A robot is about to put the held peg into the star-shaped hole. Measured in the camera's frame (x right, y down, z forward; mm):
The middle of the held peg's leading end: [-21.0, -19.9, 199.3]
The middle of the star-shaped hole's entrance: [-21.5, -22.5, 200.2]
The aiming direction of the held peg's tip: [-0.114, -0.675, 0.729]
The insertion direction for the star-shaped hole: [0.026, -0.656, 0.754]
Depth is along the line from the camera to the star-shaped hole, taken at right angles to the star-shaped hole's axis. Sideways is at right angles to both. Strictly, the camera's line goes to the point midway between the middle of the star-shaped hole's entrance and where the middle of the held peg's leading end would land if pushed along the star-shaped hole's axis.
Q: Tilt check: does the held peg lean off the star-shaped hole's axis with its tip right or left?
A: Left
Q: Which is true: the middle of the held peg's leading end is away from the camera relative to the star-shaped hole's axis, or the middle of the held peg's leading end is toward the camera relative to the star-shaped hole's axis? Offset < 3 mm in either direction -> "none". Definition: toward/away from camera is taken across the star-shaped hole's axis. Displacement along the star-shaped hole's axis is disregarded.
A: none
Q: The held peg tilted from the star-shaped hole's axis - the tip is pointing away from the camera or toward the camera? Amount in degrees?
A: 0°
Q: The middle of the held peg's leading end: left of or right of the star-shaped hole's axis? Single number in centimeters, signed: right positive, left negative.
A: 0.08
